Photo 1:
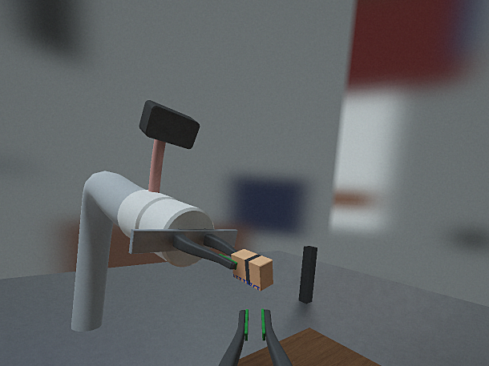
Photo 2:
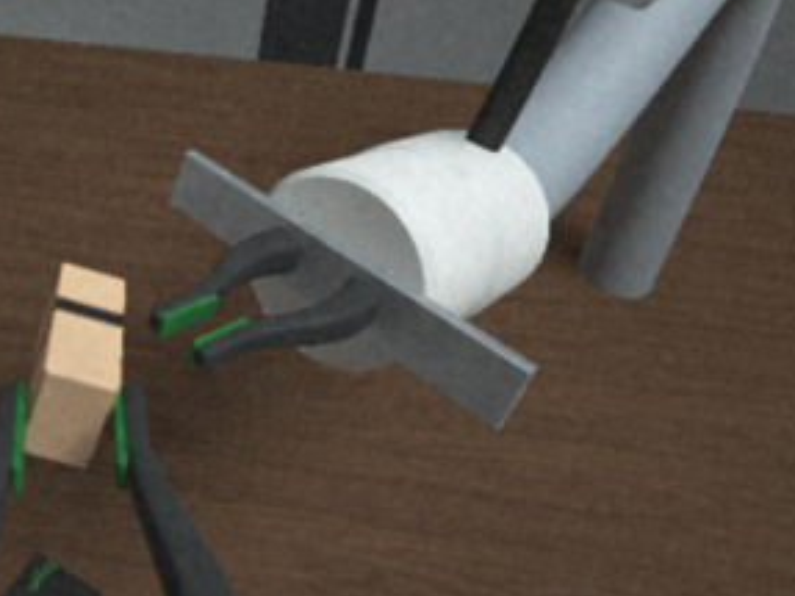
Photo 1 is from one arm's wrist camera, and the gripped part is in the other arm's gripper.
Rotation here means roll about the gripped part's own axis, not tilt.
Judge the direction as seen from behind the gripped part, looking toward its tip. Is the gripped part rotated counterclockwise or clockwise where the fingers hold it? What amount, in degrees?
16° clockwise
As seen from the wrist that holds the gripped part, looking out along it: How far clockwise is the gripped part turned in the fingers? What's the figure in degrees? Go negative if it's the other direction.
16
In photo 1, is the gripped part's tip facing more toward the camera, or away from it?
Toward
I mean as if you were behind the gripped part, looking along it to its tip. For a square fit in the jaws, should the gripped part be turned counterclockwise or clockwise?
Counterclockwise
